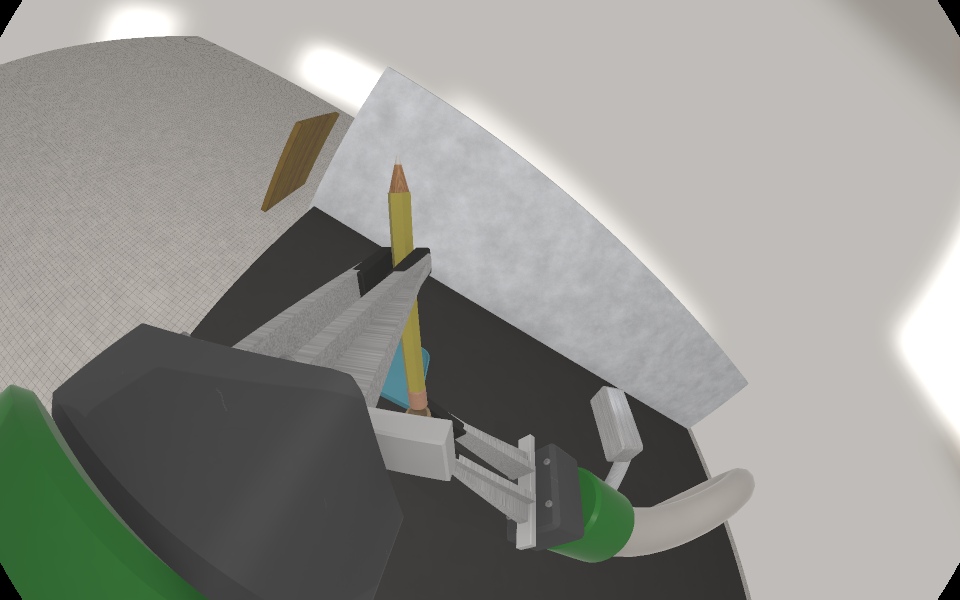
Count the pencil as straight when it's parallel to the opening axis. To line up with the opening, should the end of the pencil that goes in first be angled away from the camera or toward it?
away
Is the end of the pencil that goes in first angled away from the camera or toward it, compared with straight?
toward
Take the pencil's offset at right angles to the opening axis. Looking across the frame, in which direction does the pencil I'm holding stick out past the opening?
To the right.
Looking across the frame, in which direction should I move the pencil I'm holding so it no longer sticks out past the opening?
To the left.
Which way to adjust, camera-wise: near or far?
Near.
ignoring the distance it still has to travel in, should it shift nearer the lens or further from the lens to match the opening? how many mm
nearer the lens, 4 mm
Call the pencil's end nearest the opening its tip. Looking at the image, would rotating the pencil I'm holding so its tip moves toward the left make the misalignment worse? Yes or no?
Yes
